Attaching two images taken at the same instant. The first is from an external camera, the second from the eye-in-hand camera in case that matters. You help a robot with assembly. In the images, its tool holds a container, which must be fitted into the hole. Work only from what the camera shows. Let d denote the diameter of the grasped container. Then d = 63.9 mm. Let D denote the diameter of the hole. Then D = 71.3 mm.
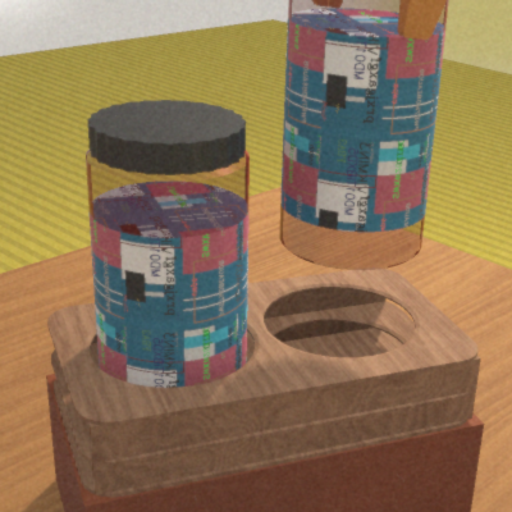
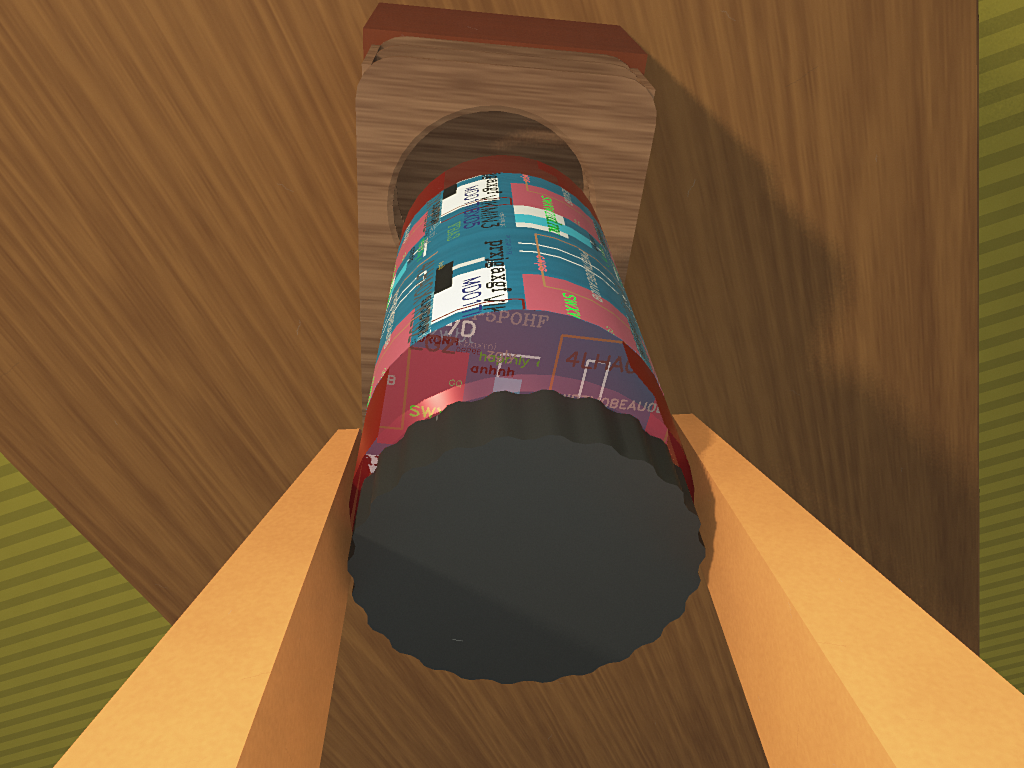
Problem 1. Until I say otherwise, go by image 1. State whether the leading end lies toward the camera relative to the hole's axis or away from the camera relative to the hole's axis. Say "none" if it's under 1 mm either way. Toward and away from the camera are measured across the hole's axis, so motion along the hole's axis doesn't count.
none
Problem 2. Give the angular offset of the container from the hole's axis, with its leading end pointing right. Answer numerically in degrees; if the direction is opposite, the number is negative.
-0.3
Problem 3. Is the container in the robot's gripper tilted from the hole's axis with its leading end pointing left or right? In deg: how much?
left, 0.3°
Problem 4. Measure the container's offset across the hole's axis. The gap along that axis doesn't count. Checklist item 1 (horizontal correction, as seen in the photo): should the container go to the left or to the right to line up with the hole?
Left
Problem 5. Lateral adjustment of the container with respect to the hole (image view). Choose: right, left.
Left
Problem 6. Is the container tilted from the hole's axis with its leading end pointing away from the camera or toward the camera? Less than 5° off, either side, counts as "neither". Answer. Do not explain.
neither
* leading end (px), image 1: (350, 242)
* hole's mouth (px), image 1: (339, 318)
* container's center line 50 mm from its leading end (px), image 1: (358, 134)
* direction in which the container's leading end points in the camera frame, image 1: [-0.06, 0.89, 0.44]
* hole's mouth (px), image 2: (492, 213)
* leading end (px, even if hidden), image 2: (501, 253)
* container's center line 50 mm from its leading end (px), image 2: (508, 332)
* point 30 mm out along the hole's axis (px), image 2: (495, 248)
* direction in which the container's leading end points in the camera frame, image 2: [-0.04, -0.56, 0.83]
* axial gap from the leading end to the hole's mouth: 38.6 mm
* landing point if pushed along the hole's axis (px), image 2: (497, 208)
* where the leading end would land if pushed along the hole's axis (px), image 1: (345, 319)
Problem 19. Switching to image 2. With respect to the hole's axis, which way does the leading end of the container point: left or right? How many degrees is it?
right, 0.3°
